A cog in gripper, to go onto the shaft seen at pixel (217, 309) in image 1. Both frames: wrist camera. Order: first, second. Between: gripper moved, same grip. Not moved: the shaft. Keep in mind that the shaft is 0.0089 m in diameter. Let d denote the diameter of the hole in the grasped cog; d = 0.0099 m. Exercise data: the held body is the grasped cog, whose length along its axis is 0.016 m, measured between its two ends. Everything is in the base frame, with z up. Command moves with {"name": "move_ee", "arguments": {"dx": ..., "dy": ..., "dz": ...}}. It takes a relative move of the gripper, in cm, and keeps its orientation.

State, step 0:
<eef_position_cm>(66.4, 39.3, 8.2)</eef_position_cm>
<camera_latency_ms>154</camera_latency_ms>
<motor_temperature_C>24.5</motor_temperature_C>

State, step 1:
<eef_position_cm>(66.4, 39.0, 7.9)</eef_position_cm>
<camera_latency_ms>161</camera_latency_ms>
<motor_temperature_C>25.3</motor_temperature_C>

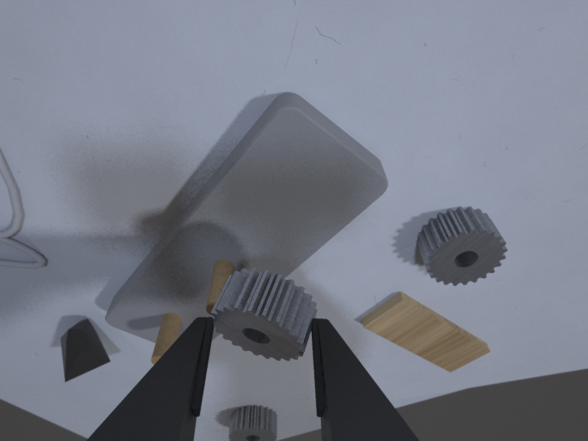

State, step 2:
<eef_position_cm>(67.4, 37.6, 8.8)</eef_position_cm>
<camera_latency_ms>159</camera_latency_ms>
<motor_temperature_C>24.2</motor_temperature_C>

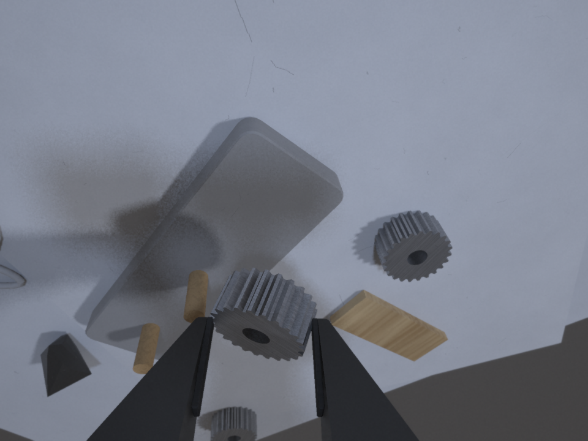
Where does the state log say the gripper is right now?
(67.4, 37.6, 8.8)
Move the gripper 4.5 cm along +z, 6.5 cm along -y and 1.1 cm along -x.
{"name": "move_ee", "arguments": {"dx": -1.1, "dy": -6.5, "dz": 4.5}}
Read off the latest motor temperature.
24.2 C
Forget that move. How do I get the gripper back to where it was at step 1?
{"name": "move_ee", "arguments": {"dx": -1.0, "dy": 1.4, "dz": -0.9}}
